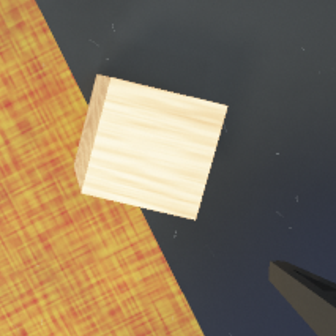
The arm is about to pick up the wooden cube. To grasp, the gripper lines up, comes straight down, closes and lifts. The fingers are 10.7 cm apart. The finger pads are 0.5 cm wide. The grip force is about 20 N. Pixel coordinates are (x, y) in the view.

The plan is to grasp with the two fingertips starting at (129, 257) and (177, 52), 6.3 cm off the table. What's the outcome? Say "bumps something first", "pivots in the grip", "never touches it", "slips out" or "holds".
never touches it
